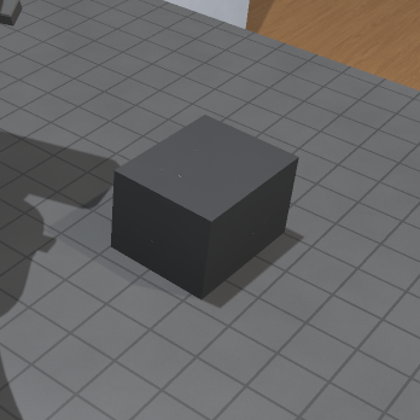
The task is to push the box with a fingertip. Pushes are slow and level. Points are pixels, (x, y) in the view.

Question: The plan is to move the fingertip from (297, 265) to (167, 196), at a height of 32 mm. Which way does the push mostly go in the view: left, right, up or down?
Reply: left

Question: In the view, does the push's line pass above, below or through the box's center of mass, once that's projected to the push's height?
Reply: Below it

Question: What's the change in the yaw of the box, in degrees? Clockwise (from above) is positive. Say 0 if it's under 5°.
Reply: 43
